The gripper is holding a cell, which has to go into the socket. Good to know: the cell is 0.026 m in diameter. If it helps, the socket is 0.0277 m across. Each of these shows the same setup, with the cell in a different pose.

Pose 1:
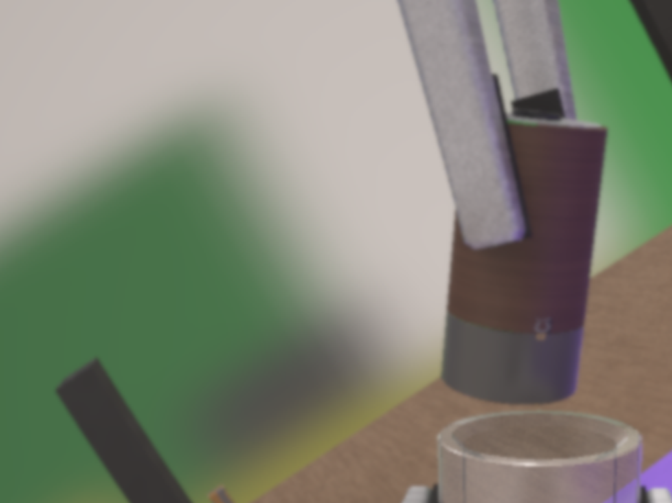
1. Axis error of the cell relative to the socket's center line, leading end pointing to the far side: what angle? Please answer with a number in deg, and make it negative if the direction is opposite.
7
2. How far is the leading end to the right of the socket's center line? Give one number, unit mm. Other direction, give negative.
-6
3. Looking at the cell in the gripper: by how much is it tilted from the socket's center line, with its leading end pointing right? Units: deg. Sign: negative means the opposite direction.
-6
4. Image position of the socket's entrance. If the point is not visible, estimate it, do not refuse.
(540, 434)

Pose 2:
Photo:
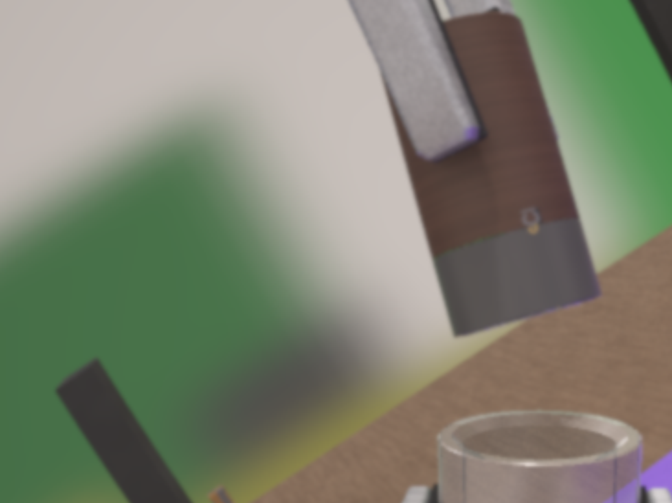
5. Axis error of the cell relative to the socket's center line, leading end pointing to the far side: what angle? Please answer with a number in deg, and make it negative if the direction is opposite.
-9
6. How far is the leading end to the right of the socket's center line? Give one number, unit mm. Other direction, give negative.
-2
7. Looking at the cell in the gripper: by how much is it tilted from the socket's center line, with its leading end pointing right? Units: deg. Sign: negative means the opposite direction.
16
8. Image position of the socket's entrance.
(540, 434)

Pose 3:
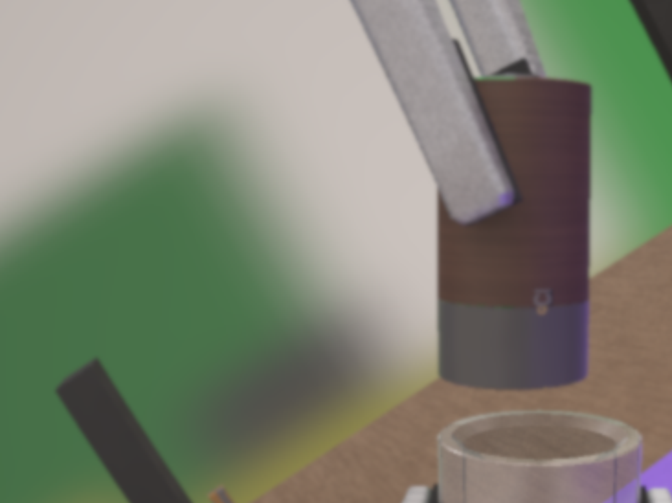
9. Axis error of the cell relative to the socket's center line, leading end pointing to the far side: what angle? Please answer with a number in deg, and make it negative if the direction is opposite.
0
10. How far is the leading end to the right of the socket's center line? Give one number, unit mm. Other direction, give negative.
-5
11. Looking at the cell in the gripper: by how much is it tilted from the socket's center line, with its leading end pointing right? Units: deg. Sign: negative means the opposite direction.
0
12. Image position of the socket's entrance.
(540, 434)
